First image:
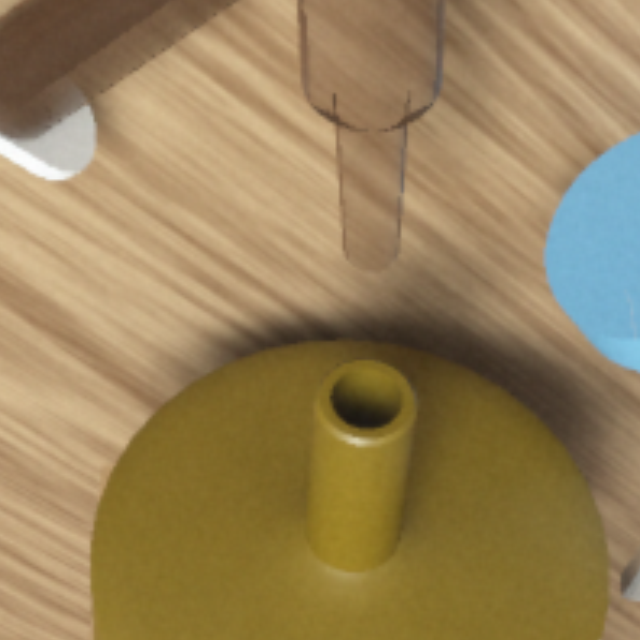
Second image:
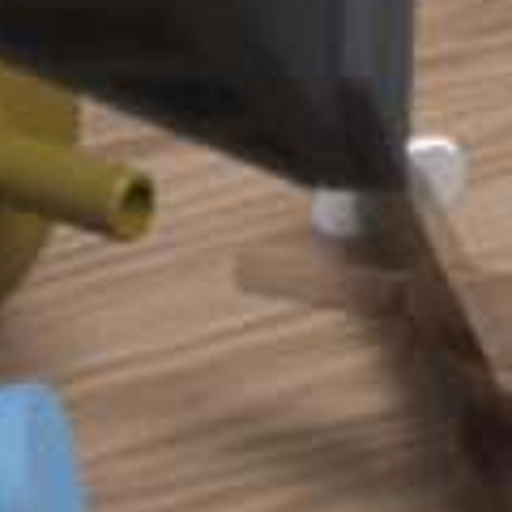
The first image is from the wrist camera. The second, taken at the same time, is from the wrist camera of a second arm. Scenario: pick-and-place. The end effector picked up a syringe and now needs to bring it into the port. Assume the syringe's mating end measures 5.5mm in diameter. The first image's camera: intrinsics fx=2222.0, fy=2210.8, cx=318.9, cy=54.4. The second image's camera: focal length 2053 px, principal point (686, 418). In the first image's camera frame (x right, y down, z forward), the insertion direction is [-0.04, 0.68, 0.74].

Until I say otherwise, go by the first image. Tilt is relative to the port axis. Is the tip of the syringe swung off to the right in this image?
Yes.
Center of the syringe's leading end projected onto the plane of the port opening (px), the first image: (362, 338)
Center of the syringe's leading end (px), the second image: (243, 271)
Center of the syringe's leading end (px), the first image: (371, 248)
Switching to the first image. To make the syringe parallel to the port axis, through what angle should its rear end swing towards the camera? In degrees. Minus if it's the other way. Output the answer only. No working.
-5.0
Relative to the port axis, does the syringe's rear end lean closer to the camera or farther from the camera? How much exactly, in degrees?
5.0° closer
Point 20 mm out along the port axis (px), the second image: (292, 254)
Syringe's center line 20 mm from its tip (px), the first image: (371, 96)
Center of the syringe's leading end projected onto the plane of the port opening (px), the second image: (150, 242)
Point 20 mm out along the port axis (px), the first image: (382, 247)
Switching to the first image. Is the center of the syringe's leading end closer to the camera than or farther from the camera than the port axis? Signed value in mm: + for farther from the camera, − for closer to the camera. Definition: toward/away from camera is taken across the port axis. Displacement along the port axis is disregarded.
+5.8
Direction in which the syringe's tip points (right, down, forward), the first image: [0.02, 0.61, 0.79]
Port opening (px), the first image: (366, 398)
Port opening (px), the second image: (135, 207)
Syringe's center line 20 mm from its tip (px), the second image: (404, 301)
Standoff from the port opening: 12.2 mm
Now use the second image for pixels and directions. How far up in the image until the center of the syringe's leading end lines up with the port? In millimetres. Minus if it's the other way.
+3.2
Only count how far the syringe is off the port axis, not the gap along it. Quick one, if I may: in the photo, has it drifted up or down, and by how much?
Down, 3.2 mm
